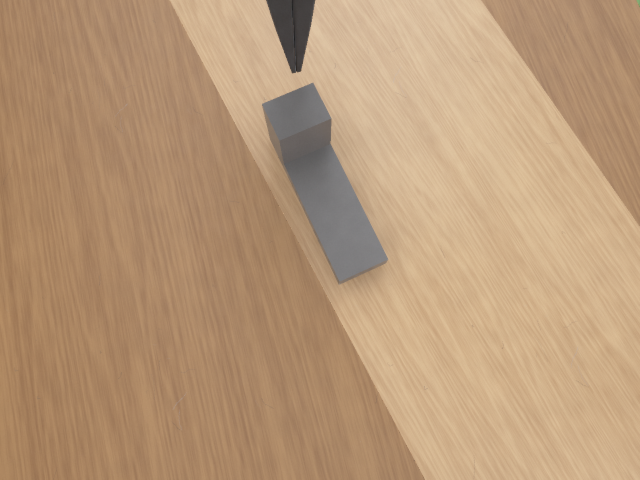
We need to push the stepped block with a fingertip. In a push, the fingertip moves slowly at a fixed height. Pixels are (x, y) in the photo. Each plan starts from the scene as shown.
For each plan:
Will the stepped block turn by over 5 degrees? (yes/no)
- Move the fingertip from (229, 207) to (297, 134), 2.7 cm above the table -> yes
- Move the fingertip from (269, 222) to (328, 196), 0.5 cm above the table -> yes
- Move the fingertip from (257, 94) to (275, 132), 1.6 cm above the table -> no
